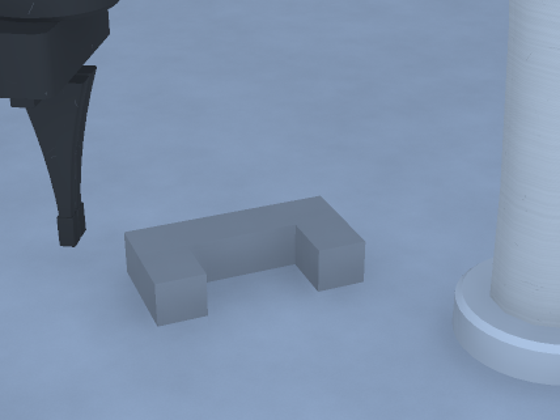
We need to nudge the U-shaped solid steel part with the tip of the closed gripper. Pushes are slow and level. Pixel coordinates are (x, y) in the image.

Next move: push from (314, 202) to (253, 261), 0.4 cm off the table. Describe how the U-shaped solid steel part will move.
It slides, and turns clockwise by about 25° (seen from above).
